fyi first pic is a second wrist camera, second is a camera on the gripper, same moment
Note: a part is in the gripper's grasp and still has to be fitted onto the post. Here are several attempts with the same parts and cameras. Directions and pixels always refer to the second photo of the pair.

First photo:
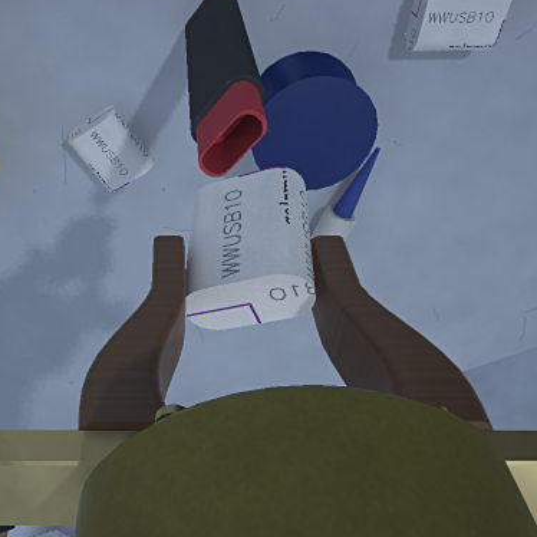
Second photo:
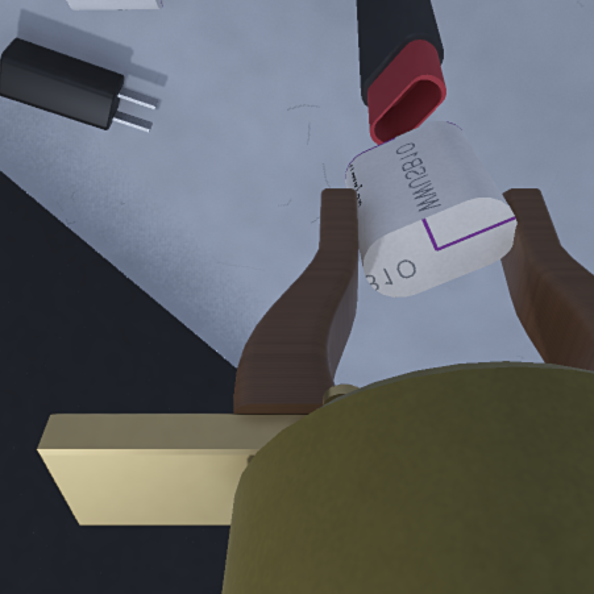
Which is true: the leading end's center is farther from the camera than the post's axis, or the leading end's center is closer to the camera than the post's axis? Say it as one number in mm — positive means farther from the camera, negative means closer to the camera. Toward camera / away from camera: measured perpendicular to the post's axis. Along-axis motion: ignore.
-2
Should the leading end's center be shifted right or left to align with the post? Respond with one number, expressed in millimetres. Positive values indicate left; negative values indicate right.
-2
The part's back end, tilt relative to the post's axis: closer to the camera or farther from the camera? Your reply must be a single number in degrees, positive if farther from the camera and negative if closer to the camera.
-7.4
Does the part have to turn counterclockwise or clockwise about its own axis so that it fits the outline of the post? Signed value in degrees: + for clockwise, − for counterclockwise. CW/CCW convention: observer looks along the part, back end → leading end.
-28.8
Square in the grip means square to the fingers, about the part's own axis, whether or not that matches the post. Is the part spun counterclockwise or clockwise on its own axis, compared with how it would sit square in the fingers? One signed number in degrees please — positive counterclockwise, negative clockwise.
+23.8
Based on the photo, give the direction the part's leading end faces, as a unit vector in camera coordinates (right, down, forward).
[-0.09, -0.54, 0.84]

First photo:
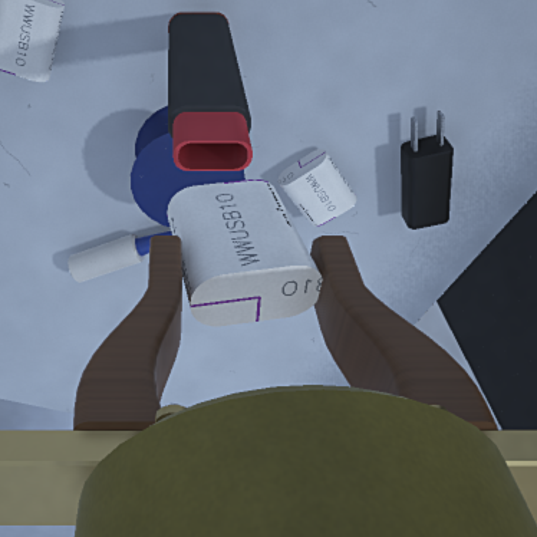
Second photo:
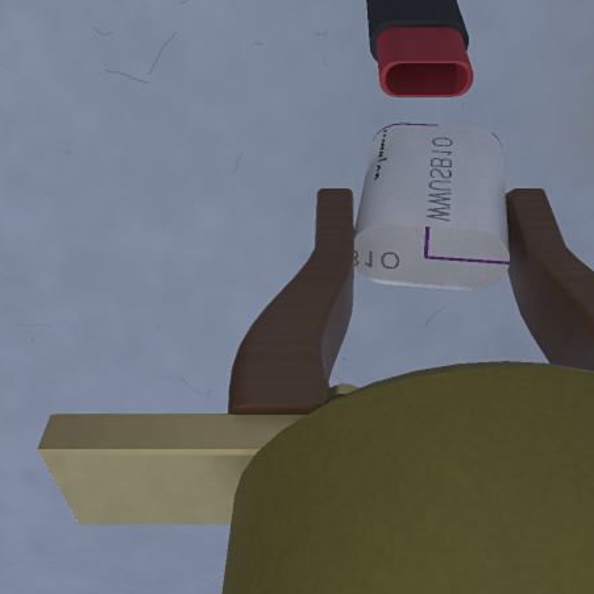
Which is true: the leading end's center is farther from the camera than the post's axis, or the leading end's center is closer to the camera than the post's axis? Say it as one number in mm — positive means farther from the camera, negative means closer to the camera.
+2
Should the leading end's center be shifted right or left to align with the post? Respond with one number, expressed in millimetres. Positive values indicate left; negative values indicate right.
-1
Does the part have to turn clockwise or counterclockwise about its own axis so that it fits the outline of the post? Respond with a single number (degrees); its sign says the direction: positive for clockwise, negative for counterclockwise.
+2.3
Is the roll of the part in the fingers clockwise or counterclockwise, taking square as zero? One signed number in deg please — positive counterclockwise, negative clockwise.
+2.3
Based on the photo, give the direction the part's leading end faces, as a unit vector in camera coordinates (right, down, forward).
[0.14, -0.66, 0.74]

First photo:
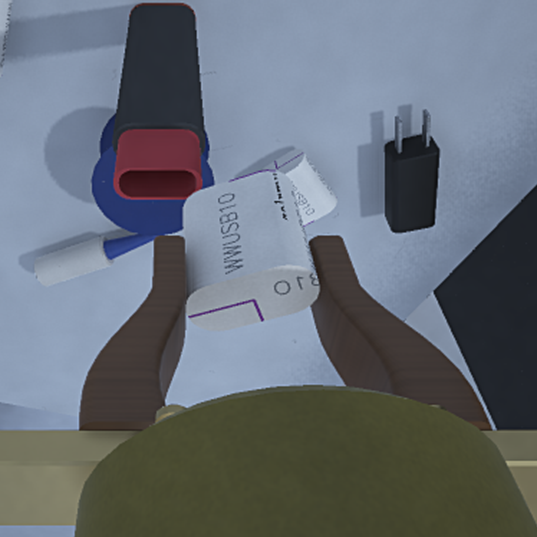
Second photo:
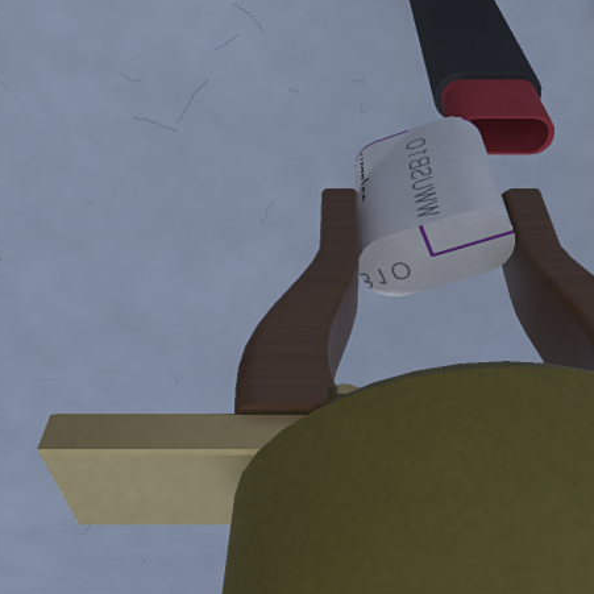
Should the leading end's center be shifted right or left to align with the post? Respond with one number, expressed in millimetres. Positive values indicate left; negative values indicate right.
-20
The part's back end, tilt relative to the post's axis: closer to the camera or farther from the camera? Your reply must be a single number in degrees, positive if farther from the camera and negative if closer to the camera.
0.0
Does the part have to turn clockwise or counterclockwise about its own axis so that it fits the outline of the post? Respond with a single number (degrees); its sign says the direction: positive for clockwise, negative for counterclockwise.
+21.6
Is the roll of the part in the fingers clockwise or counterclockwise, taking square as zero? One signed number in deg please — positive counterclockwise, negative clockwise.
+21.6
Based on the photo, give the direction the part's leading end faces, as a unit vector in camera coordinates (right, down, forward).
[0.00, -0.62, 0.79]

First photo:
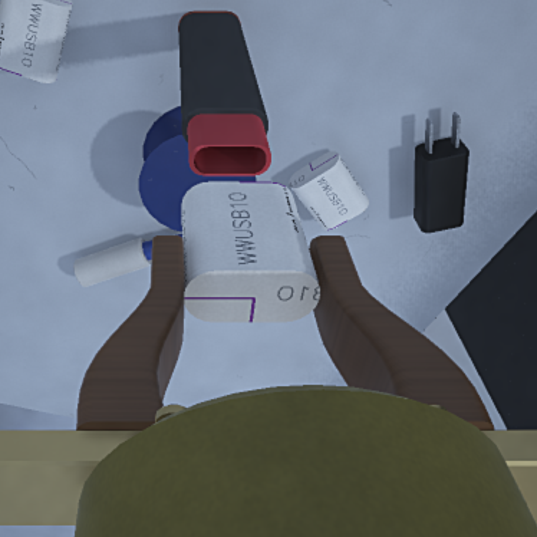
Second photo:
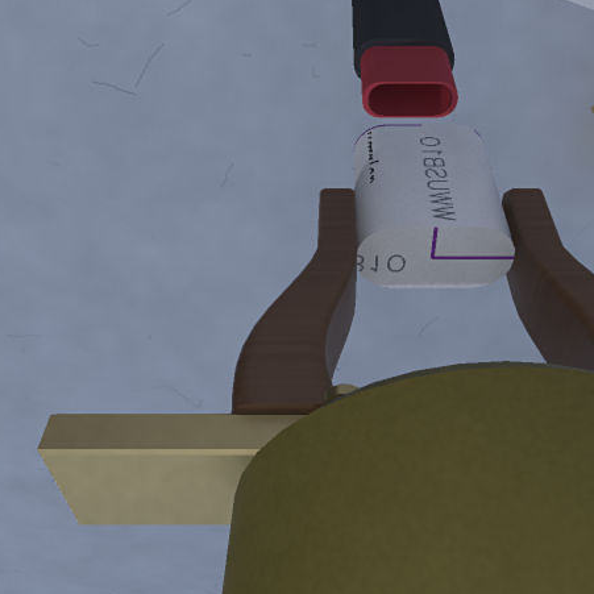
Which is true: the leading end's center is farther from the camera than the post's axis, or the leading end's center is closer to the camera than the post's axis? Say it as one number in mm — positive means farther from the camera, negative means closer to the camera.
0
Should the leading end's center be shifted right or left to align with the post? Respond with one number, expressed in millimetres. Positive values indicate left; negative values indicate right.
0
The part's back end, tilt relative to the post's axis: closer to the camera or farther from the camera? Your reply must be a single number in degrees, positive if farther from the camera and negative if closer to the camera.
0.0
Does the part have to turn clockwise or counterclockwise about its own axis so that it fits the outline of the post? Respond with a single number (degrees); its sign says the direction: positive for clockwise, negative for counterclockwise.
0.0
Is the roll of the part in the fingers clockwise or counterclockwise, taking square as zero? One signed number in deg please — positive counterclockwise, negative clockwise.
0.0
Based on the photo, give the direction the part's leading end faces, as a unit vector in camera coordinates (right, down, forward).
[0.00, -0.66, 0.75]

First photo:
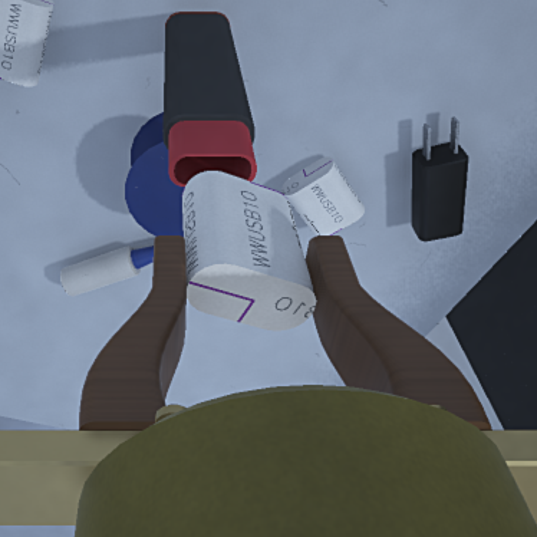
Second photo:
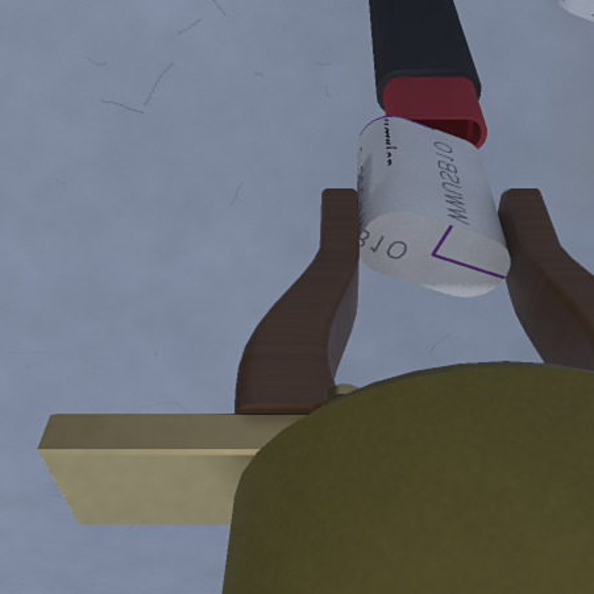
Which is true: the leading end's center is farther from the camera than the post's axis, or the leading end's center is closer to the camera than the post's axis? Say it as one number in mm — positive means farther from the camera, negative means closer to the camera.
-4
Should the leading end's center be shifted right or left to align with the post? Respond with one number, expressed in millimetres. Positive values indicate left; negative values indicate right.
-5
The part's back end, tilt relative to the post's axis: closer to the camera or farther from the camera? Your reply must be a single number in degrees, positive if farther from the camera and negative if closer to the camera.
-2.3
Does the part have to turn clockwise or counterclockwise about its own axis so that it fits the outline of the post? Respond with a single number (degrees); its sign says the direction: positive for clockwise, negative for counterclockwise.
-21.7
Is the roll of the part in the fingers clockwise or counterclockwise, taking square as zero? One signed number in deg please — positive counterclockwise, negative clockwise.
-21.7
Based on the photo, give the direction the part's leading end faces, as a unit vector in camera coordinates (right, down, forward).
[0.01, -0.63, 0.78]
